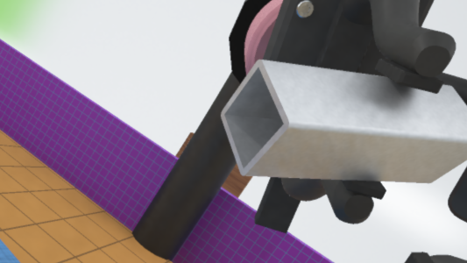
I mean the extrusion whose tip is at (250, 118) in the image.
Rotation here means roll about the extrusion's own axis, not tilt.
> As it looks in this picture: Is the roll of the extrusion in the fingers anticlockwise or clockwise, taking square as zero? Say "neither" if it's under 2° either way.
Clockwise
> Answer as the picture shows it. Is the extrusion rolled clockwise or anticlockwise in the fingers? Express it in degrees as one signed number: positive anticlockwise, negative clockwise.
-29
